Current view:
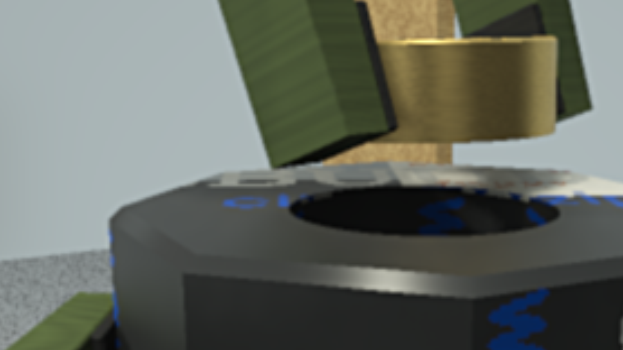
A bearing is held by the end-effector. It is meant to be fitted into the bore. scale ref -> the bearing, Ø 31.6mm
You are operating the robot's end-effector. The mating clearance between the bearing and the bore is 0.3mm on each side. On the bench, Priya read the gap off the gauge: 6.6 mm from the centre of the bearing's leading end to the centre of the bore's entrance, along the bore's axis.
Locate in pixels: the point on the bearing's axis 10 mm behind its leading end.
[436, 56]

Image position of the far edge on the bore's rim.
[425, 185]

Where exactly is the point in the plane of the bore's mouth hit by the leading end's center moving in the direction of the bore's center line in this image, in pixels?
[436, 181]

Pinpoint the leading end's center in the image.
[437, 132]

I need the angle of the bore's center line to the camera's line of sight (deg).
79 degrees

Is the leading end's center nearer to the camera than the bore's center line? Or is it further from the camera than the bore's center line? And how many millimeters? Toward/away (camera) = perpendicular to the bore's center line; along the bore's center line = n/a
Further, 20 mm

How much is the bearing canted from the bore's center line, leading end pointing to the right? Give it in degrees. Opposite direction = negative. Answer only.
+2

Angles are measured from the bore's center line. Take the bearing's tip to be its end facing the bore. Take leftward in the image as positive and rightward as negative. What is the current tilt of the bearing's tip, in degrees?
-2°

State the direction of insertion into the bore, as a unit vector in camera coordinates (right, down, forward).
[-0.01, 0.96, 0.27]

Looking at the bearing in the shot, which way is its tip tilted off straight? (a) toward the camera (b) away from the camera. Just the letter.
a

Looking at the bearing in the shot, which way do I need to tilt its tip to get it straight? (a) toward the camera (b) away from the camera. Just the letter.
b

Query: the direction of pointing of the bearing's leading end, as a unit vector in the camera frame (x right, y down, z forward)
[0.02, 0.97, 0.25]

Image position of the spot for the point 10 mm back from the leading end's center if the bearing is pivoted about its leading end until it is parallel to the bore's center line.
[439, 56]
